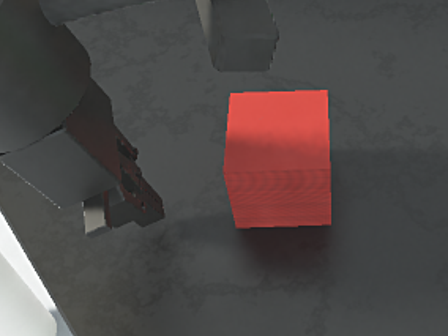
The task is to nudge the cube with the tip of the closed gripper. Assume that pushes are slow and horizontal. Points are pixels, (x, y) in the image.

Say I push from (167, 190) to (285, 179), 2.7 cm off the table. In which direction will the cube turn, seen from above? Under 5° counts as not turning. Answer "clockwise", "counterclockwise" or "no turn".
counterclockwise
